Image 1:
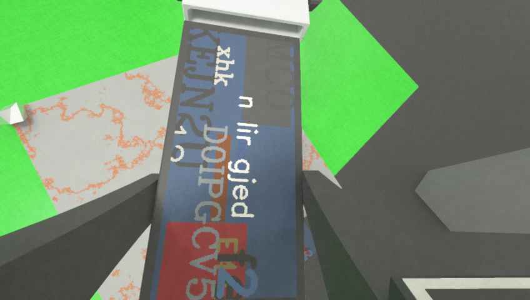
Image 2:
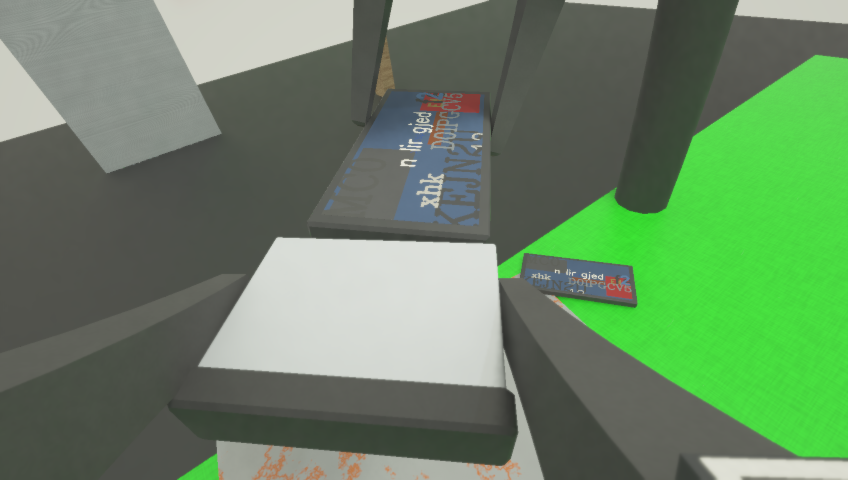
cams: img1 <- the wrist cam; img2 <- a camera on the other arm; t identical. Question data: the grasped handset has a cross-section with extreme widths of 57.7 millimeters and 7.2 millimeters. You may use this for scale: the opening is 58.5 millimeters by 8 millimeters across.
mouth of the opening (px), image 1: (247, 25)
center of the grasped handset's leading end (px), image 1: (243, 33)
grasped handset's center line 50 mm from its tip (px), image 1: (237, 123)
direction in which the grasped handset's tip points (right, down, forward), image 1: [0.03, -0.96, 0.29]
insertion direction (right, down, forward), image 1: [-0.01, -0.96, 0.28]
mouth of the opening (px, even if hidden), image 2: (385, 257)
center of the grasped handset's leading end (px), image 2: (395, 239)
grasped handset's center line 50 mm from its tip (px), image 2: (419, 160)
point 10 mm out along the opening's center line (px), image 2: (390, 236)
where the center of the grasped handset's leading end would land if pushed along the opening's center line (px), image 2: (391, 254)
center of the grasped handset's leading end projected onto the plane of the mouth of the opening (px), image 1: (243, 22)

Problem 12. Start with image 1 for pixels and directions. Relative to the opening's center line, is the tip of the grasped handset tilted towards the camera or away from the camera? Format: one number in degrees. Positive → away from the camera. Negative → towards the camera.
1

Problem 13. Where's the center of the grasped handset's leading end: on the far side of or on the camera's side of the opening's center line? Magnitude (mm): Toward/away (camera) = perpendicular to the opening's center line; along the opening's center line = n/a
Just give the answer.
camera's side, 2 mm

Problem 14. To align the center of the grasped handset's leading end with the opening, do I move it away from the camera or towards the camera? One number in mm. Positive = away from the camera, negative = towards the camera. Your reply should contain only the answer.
2

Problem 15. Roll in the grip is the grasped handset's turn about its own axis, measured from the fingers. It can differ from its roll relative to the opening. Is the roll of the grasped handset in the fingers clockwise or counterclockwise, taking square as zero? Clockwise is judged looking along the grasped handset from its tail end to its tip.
clockwise

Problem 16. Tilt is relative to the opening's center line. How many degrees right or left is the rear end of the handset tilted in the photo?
2° left.

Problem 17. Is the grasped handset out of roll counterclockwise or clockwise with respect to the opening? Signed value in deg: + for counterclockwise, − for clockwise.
2
